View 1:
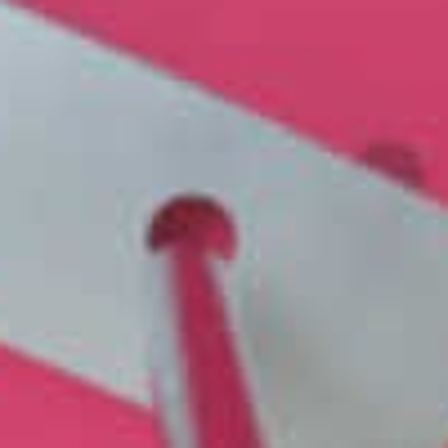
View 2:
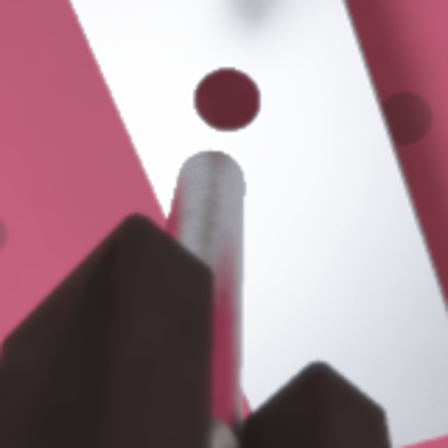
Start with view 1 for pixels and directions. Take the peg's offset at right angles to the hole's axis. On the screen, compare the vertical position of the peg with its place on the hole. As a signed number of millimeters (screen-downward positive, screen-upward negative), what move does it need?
+1 mm
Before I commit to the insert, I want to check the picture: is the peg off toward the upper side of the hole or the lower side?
It's off toward the upper side in the picture.
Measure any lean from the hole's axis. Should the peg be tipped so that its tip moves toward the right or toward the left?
Its tip should move toward the right.
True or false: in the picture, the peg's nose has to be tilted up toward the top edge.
False
